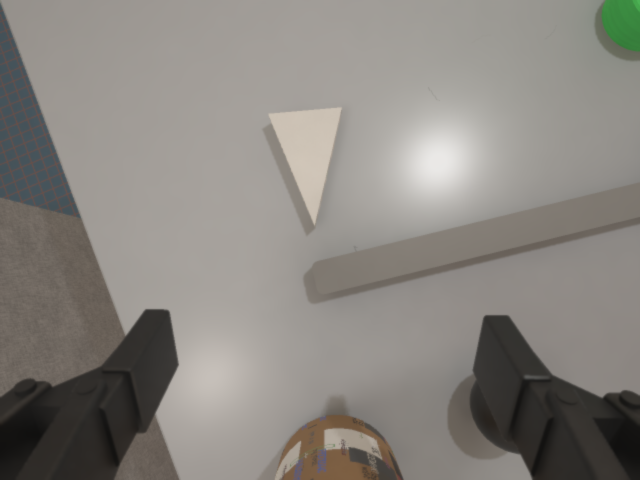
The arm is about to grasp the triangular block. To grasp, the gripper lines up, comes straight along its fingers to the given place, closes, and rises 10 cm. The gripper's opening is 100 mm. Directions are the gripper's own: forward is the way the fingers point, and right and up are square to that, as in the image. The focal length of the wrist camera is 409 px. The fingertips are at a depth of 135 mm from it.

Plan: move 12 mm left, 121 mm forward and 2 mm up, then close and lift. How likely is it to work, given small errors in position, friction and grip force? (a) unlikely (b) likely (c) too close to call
a
